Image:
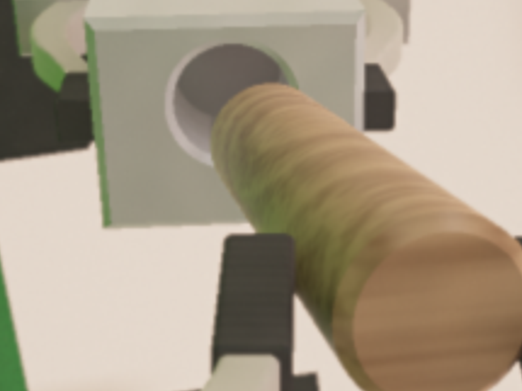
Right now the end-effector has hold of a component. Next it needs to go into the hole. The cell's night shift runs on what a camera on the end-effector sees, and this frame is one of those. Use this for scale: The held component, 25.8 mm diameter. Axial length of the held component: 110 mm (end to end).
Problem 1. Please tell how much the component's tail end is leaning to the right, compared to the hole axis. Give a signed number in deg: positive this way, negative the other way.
+8
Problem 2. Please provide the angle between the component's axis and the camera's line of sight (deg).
15°
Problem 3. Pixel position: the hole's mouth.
[232, 105]
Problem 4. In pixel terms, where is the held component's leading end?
[268, 142]
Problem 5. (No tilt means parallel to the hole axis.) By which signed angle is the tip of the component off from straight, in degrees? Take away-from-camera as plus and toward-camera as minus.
+7°
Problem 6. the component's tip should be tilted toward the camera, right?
yes
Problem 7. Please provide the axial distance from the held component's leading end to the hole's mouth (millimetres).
27.4 mm
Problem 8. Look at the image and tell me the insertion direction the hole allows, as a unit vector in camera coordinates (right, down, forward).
[-0.08, -0.45, 0.89]
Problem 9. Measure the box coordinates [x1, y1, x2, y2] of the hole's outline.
[172, 46, 292, 161]
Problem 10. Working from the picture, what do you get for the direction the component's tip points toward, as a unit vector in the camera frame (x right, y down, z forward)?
[-0.20, -0.31, 0.93]
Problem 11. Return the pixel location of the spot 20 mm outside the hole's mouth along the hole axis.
[236, 132]
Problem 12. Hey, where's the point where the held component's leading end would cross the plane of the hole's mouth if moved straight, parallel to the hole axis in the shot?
[259, 103]
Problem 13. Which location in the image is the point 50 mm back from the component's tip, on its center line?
[322, 198]
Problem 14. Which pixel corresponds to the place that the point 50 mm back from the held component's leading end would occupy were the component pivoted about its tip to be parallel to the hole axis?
[289, 240]
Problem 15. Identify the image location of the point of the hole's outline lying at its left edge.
[174, 115]
